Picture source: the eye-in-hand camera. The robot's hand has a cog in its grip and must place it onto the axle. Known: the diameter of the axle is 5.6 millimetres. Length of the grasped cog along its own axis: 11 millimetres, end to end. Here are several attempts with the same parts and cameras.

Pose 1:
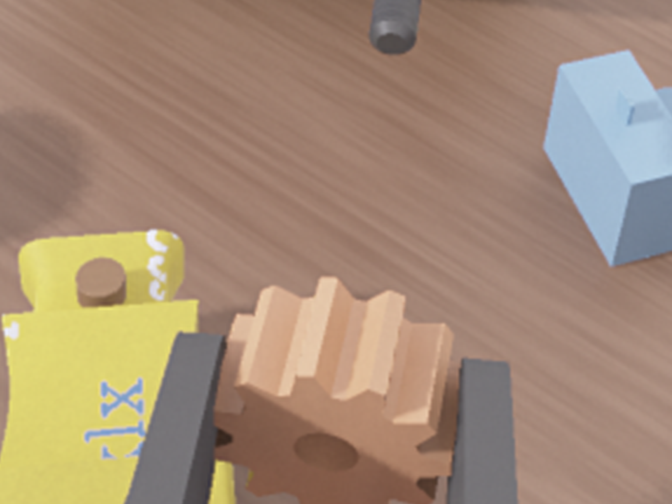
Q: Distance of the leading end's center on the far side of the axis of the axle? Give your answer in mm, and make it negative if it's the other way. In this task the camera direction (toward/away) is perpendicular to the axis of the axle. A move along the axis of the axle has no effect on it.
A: 4
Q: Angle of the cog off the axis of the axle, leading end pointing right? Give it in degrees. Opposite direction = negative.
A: 4.0
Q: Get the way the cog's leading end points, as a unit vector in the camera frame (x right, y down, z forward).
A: [0.15, -0.63, 0.76]

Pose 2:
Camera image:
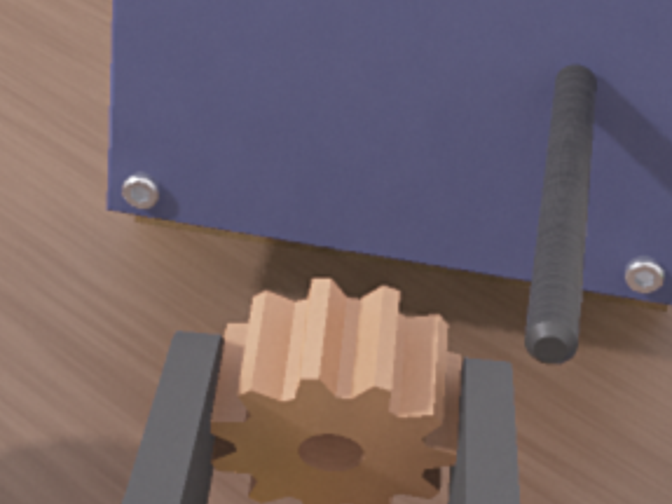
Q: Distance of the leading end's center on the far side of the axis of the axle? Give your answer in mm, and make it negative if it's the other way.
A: -1
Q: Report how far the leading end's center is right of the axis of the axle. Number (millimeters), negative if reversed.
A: -21
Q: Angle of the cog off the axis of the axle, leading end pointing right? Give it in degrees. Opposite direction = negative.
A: -6.2
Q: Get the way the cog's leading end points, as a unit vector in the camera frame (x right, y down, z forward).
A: [0.05, -0.64, 0.77]

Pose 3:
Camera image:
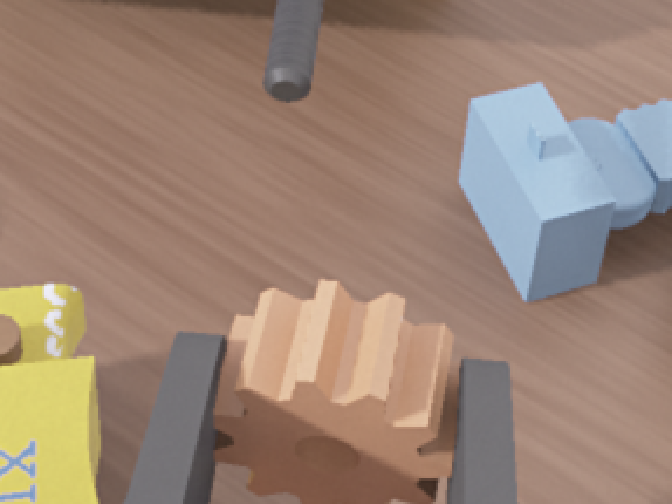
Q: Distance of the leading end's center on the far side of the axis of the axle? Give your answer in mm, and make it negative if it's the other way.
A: 1
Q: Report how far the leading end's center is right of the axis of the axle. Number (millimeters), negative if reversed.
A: 10
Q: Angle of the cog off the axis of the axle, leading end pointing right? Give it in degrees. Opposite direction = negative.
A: 5.4
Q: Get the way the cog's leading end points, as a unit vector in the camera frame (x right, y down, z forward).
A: [0.15, -0.65, 0.74]

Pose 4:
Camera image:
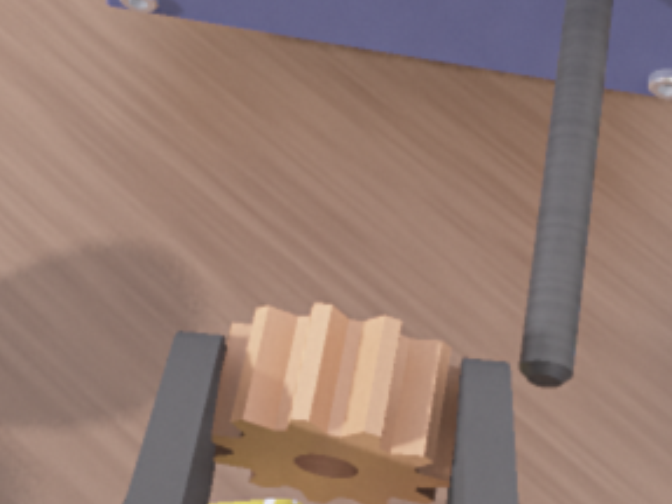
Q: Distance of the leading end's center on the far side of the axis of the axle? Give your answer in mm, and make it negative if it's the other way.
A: -4
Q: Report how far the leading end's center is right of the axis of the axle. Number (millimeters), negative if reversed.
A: -20
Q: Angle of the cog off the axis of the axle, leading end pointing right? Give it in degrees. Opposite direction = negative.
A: 0.0
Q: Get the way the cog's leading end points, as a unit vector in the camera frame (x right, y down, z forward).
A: [0.15, -0.80, 0.59]

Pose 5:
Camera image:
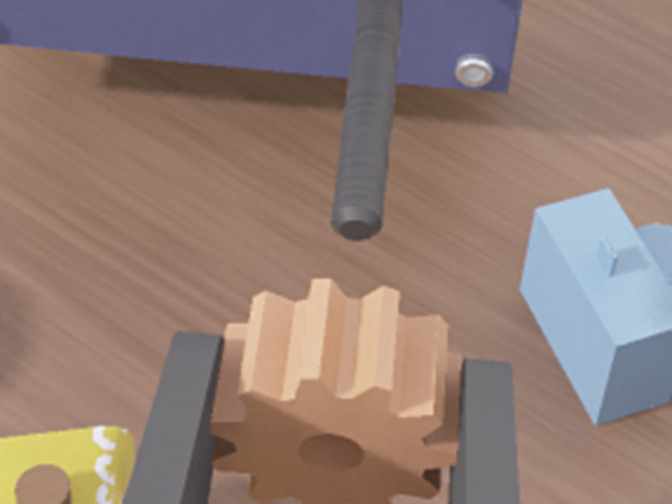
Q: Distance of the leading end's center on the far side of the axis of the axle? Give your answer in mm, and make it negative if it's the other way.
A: 0
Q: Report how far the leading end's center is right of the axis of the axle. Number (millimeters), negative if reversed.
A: 0
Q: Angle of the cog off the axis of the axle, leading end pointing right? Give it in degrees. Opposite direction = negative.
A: 0.0
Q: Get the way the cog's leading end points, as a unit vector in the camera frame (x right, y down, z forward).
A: [0.05, -0.64, 0.77]

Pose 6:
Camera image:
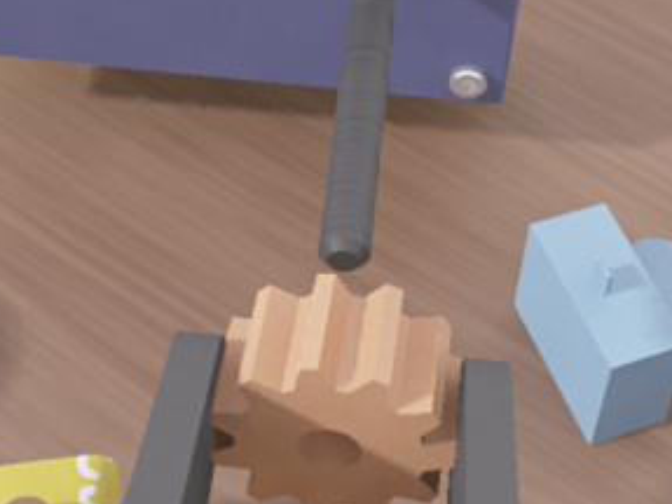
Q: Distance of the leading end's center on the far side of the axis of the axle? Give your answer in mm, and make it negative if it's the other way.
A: 0
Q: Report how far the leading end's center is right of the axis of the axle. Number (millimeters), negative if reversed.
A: 1
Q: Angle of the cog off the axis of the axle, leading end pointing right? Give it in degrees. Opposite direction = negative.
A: 2.9
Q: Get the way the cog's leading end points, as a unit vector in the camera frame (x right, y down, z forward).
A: [0.10, -0.61, 0.79]

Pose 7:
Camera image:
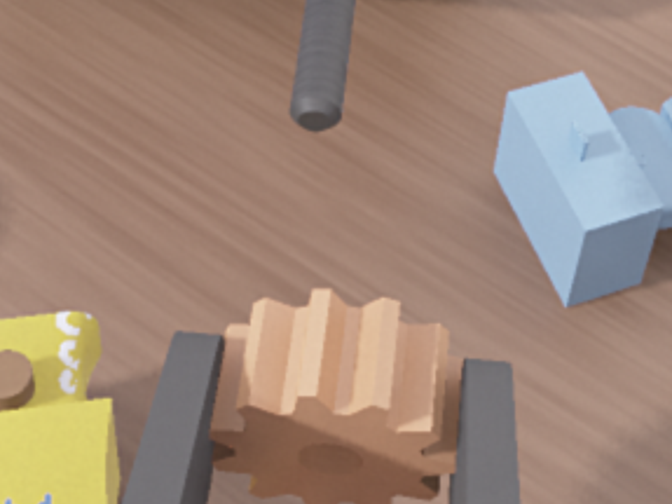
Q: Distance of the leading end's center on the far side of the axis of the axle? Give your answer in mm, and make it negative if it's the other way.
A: 8
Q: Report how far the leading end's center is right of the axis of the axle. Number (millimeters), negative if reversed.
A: 6
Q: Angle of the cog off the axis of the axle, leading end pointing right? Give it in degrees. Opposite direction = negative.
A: 1.0
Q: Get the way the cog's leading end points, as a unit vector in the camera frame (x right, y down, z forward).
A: [0.08, -0.72, 0.69]

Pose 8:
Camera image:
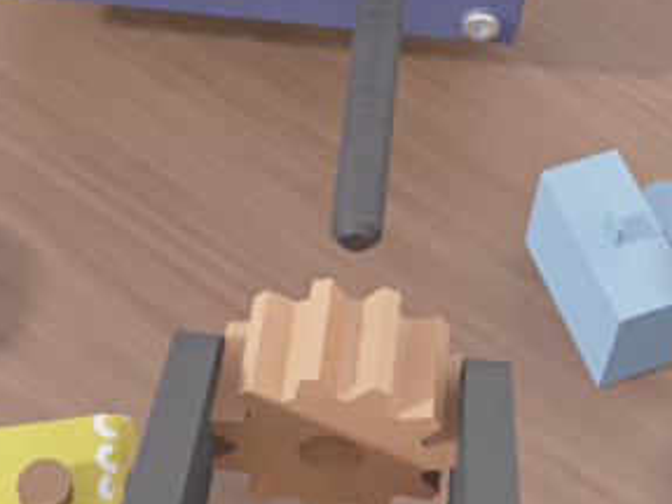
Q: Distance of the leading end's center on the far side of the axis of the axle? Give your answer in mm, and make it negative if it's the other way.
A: 0
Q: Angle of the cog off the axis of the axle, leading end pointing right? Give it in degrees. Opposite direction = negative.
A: 1.0
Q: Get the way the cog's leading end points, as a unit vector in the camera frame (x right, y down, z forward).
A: [0.07, -0.65, 0.76]
